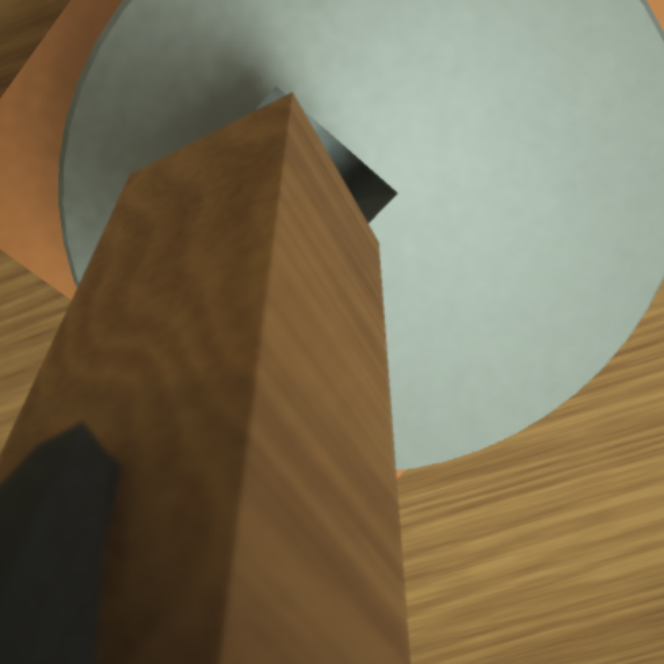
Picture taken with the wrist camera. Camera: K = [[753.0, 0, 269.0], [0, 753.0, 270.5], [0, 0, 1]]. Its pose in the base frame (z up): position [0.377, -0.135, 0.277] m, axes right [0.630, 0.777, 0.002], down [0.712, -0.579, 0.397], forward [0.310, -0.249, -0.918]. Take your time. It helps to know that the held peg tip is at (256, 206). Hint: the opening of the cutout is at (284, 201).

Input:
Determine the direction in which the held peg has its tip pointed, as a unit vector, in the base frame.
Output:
[-0.12, 0.20, -0.97]

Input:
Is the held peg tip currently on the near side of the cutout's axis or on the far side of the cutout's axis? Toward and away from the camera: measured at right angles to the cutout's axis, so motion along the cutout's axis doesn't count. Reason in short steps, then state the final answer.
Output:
Tip at (256, 206), cutout at (284, 201)
Gap along the axis ≈ 21.1 mm
Pushed straight in, it lands at (258, 177)
Its miss has a component of 23.6 px to the near side
Scale that way ≈ 3.98 px/mm
Offset = 23.6 / 3.98 = 5.9 mm
Answer: near side

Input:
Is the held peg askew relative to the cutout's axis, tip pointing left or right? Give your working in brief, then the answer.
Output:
Tip at (256, 206)
50 mm back along its center line: (229, 367)
If it were straight, that would be at (252, 309)
The difference has a component of 25.7 px left
At about 6.37 px/mm, that's 25.7 / 6.37 = 4.0 mm
Its rear end leans asin(4.0 / 50) = 5° that way, so its tip points right
Answer: right

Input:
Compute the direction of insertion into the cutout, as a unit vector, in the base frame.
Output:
[0.00, 0.00, -1.00]

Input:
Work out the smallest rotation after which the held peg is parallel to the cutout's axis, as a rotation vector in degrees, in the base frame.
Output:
[-12, -7, 0]

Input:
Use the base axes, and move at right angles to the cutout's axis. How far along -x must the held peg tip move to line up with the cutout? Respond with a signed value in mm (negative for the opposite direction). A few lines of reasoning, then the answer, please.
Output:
Move right ≈ 6.2 mm, along [0.62, 0.79, 0.00]
Move to the far side ≈ 5.9 mm, along [0.79, -0.62, 0.00]
x: 6.2 × 0.62 + 5.9 × 0.79 = 8.5 mm
Answer: -8.5

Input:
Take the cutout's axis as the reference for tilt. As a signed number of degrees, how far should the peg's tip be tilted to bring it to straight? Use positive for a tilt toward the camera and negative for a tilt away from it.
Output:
-13°

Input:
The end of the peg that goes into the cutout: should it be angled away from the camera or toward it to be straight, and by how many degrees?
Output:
Away from the camera, 13°

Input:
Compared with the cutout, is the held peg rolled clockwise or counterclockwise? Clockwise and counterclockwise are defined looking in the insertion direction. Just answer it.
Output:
clockwise

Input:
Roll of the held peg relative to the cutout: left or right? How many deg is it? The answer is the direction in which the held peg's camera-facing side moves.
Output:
20° right

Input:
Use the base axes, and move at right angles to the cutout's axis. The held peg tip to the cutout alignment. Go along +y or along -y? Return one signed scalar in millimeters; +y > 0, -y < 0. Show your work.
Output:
Move right ≈ 6.2 mm, along [0.62, 0.79, 0.00]
Move to the far side ≈ 5.9 mm, along [0.79, -0.62, 0.00]
y: 6.2 × 0.79 + 5.9 × -0.62 = 1.2 mm
Answer: 1.2

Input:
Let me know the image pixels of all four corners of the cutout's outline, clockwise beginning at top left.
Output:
(276, 85), (398, 193), (291, 303), (170, 209)

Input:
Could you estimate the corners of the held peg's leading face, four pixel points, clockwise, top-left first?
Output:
(138, 173), (290, 97), (371, 237), (229, 296)

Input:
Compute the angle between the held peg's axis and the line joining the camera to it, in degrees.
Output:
32

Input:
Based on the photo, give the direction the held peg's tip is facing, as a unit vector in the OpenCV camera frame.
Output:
[0.08, -0.59, 0.80]

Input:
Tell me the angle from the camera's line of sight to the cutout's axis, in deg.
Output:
18

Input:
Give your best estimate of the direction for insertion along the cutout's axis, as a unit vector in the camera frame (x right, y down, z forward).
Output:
[0.00, -0.40, 0.92]
